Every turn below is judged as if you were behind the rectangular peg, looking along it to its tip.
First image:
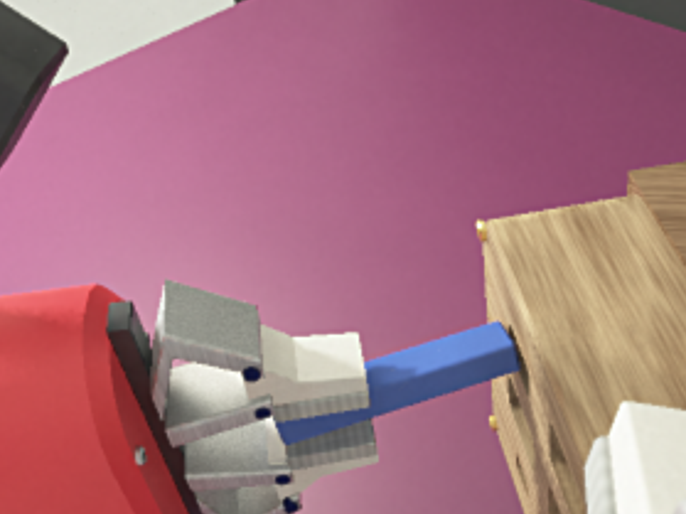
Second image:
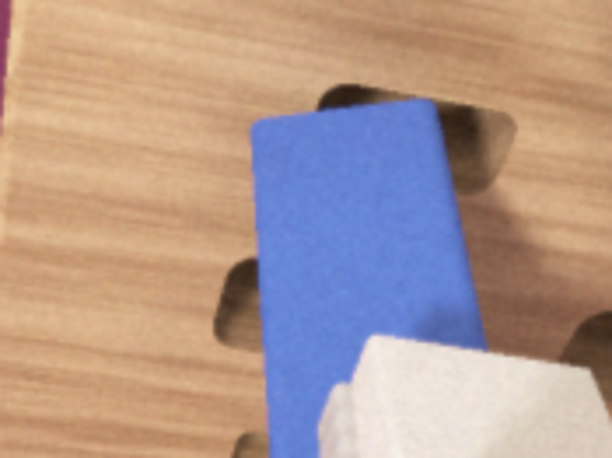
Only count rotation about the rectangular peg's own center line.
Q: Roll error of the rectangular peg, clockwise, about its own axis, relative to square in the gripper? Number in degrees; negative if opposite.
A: -20
